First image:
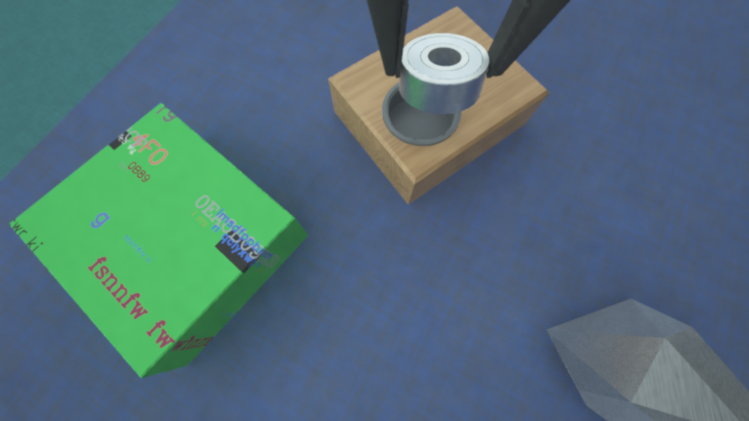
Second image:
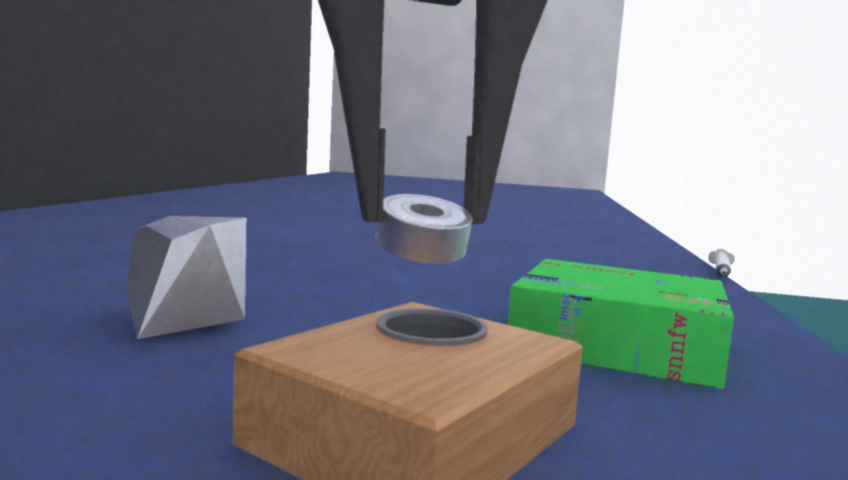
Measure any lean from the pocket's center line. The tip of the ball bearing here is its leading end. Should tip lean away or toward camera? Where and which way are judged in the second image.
toward
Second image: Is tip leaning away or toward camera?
away
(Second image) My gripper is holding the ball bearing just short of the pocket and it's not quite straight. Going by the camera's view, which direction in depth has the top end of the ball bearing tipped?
Toward the camera
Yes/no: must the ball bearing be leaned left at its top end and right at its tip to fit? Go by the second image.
yes
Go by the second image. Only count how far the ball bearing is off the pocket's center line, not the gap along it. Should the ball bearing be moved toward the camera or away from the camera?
toward the camera
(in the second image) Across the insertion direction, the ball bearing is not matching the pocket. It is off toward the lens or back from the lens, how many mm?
Back from the lens, 7 mm.
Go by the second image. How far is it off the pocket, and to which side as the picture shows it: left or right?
5 mm to the left
